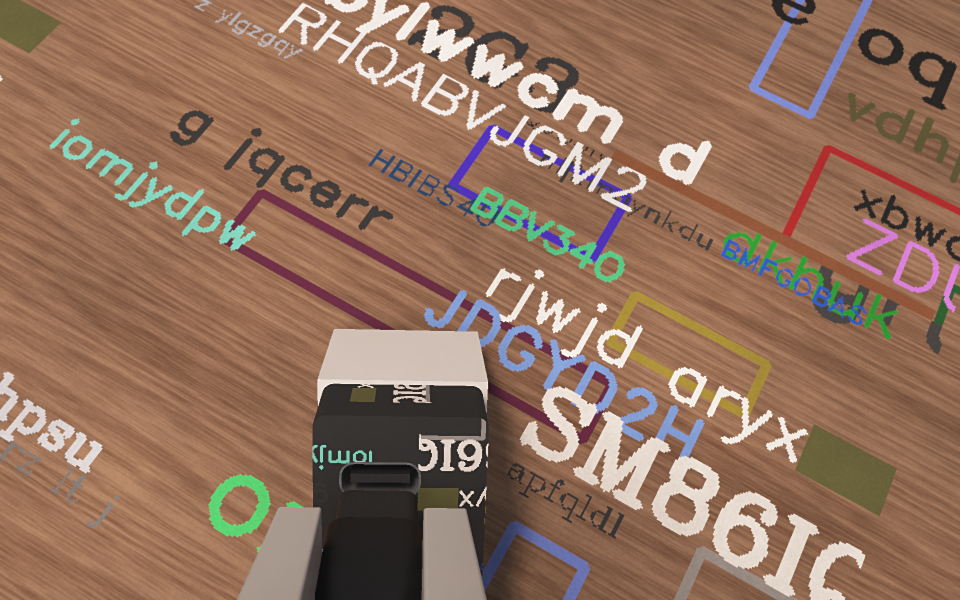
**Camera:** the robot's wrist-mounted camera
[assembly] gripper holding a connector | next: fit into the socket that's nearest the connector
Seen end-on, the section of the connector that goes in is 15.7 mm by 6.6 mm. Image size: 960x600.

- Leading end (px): (378, 503)
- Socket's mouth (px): (380, 479)
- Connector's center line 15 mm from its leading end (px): (373, 552)
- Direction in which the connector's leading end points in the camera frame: [-0.04, -0.40, 0.92]
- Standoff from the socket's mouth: 10.7 mm
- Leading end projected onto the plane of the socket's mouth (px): (380, 479)
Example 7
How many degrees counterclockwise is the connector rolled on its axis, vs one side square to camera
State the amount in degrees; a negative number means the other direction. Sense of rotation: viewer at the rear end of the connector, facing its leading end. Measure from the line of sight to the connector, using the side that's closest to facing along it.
4
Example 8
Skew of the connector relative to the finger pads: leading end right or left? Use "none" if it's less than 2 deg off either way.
none
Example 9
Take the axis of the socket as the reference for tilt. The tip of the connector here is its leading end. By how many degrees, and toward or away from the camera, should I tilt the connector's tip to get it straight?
9 degrees, away from the camera.
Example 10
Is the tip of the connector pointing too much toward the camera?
Yes
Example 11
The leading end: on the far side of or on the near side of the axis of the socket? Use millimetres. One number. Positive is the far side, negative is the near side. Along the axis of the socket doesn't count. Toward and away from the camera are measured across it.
-0.1
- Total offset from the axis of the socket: 0.1 mm
